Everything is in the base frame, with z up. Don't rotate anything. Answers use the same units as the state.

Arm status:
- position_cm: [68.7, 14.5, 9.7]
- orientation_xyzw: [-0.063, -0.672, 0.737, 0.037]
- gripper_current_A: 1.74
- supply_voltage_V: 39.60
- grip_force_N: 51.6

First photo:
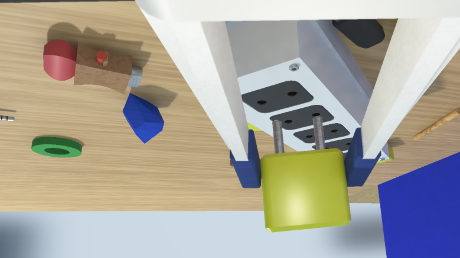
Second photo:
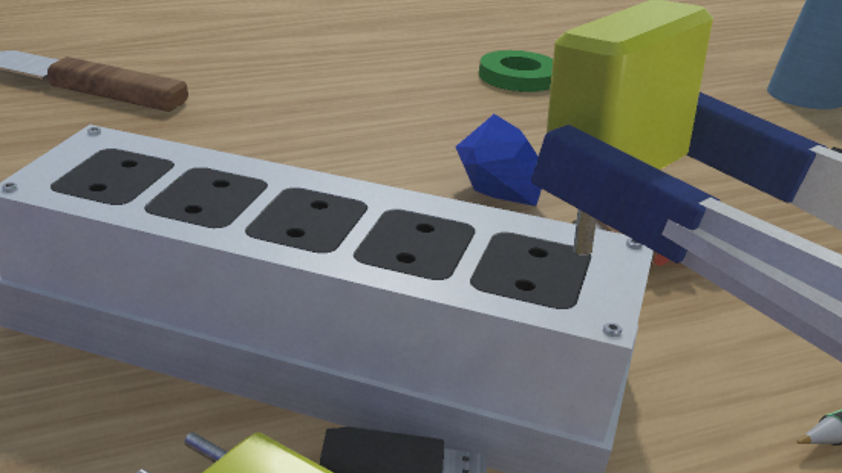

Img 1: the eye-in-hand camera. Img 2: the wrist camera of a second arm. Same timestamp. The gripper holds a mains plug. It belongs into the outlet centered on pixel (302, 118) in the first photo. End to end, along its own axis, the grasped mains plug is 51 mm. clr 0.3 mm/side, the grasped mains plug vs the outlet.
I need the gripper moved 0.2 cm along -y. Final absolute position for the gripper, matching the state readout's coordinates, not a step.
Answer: [68.7, 14.3, 9.7]
